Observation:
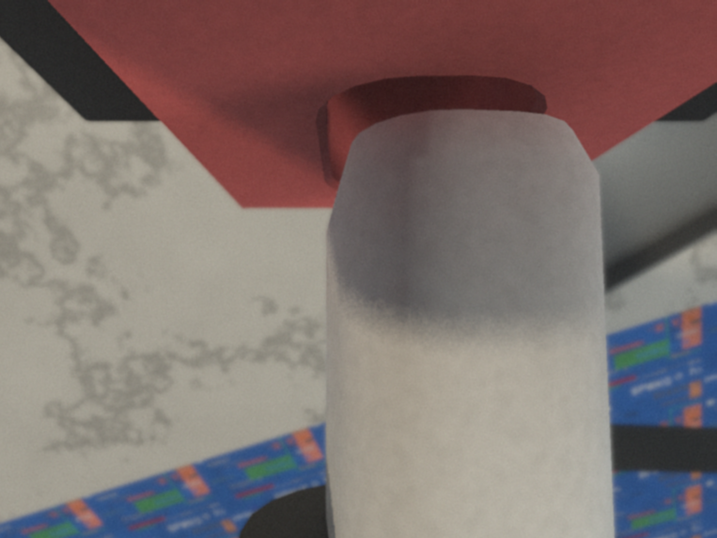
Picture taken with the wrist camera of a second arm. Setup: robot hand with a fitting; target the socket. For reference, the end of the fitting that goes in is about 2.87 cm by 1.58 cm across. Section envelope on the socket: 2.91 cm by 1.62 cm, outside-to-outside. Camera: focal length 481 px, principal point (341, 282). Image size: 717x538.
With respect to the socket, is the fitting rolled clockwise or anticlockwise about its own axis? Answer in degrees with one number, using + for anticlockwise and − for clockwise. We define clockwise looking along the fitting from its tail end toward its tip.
-5
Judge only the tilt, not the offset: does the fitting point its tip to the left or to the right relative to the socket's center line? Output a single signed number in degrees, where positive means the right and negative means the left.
0
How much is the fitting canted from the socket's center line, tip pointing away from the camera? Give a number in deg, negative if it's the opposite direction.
0
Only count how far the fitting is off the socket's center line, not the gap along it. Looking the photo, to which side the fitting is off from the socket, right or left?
Right
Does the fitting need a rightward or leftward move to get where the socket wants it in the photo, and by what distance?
Leftward, 1.3 mm
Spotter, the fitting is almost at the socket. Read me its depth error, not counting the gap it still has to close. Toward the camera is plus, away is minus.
+6.8 mm
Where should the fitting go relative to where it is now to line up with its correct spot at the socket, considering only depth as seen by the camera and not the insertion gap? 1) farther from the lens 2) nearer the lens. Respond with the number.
1
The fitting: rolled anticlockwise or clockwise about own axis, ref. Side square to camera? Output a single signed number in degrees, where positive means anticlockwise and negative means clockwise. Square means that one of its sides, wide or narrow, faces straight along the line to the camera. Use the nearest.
-15
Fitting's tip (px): (428, 178)
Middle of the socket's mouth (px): (413, 155)
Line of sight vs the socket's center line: 71°
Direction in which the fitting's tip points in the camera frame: [0.00, -1.00, 0.07]
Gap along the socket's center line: 4.2 mm
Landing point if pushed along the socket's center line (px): (427, 127)
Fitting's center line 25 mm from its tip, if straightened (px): (433, 496)
